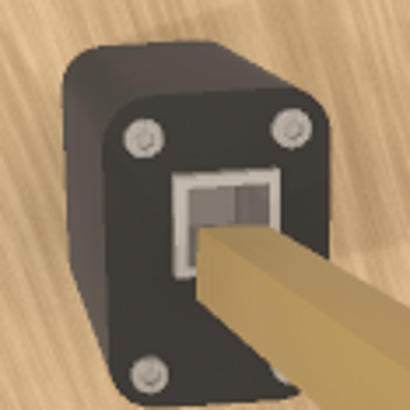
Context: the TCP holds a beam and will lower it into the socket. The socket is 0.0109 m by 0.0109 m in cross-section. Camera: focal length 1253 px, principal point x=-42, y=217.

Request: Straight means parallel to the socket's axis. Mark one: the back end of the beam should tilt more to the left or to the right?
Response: left
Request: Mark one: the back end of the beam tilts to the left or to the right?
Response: right
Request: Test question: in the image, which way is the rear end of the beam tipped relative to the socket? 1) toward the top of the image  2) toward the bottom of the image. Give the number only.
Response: 1
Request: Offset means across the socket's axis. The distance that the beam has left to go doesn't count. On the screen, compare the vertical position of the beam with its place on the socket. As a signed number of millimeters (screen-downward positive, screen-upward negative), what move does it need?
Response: -4.9 mm
